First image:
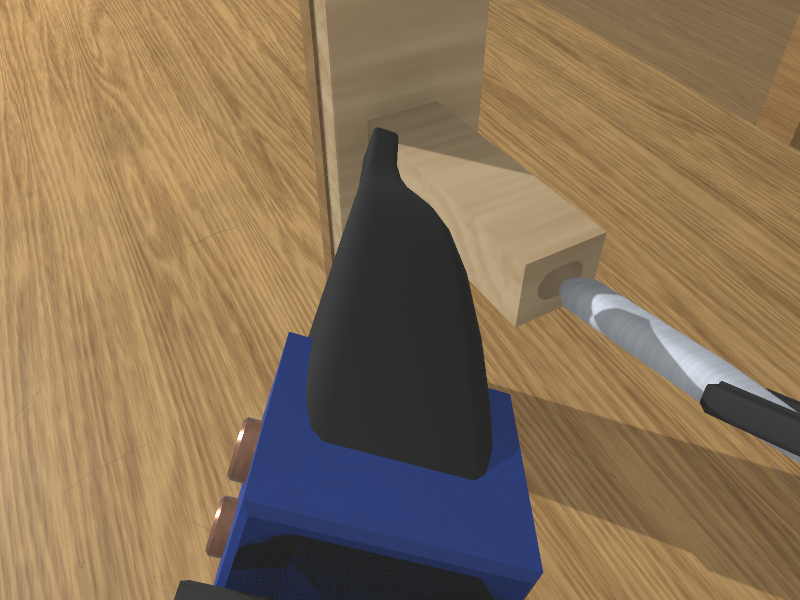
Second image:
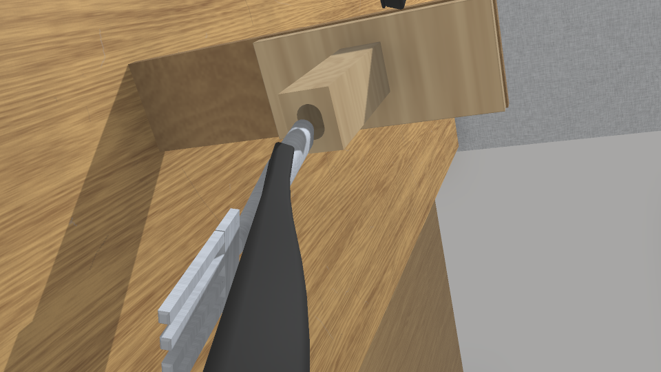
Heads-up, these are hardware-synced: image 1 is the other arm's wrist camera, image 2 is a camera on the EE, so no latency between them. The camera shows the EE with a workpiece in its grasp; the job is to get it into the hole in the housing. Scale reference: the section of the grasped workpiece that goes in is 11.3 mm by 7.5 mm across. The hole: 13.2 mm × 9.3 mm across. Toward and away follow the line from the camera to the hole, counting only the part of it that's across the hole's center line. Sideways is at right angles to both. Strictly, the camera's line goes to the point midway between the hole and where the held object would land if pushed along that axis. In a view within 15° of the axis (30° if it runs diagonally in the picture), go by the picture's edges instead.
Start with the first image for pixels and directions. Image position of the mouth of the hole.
(560, 280)
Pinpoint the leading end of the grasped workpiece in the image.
(570, 286)
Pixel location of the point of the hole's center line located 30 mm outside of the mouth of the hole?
(655, 365)
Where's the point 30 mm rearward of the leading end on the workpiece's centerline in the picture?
(670, 353)
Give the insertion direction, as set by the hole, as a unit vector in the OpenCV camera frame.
[-0.50, -0.59, 0.63]
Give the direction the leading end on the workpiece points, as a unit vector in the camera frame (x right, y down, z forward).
[-0.49, -0.46, 0.74]
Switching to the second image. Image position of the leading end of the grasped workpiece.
(305, 131)
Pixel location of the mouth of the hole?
(310, 122)
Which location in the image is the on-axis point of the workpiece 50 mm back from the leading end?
(270, 188)
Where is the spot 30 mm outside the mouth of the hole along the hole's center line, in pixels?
(277, 154)
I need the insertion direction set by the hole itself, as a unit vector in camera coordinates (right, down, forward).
[0.31, -0.42, 0.85]
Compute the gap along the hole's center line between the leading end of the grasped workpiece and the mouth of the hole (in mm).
0.6 mm
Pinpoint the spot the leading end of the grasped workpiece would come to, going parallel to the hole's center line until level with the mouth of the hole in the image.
(305, 131)
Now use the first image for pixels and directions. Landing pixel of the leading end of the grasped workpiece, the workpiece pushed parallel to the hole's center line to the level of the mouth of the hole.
(568, 285)
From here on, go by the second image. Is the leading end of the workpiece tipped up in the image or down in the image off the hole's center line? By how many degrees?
Down, 2°
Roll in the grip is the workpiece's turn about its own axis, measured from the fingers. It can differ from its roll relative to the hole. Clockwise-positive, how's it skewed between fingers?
-16°
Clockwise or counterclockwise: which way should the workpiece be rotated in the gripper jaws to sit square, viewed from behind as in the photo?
Clockwise
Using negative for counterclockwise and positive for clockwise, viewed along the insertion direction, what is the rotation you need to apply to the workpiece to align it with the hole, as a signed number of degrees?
-17°
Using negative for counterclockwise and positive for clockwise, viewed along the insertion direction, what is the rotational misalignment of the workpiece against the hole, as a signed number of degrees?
+17°
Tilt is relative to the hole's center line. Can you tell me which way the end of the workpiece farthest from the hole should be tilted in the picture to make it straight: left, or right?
Left
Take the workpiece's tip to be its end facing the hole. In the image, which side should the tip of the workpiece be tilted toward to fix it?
Right
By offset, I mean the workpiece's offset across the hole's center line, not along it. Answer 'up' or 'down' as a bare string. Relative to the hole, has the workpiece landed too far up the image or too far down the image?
down
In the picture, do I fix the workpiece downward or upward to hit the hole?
Fix it upward in the picture.
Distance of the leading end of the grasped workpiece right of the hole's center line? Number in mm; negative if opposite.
-1.9
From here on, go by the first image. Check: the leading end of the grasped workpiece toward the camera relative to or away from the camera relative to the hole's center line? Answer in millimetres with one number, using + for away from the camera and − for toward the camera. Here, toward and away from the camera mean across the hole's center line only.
4.0
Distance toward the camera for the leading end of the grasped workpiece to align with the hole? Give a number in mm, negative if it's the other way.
4.0
